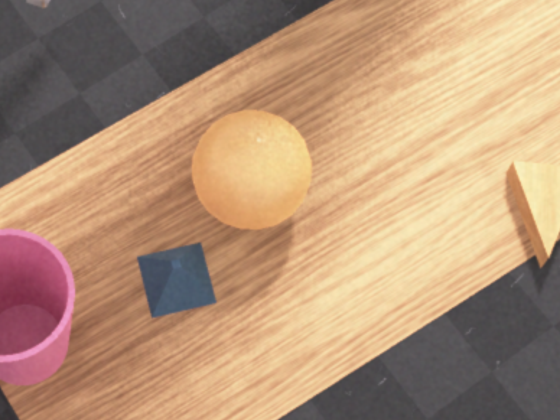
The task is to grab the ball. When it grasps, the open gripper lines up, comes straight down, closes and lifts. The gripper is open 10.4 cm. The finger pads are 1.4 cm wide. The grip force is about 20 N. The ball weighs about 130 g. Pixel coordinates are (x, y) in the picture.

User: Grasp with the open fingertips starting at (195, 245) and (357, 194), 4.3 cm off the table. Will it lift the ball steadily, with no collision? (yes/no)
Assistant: no
